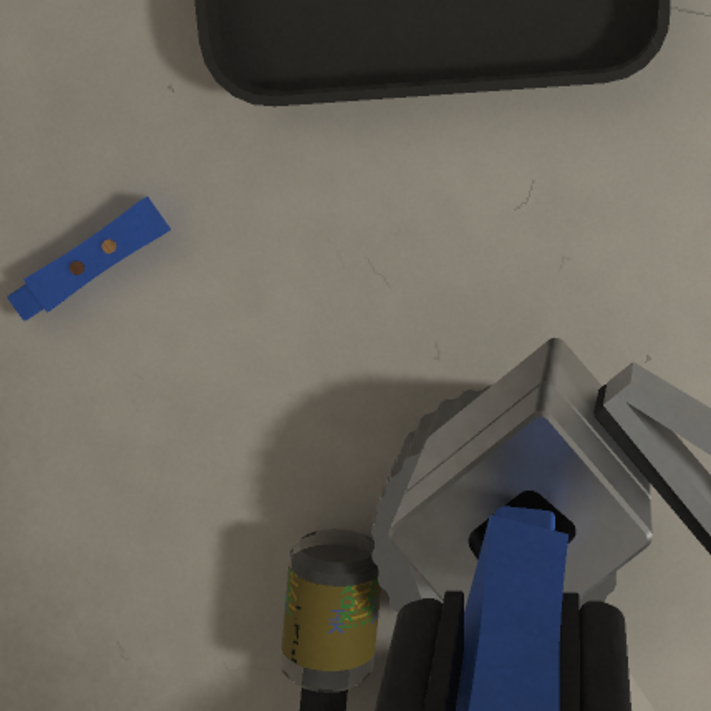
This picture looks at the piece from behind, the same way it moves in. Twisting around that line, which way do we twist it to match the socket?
Clockwise.
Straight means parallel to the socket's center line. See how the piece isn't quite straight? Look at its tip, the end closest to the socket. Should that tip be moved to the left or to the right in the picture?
Right
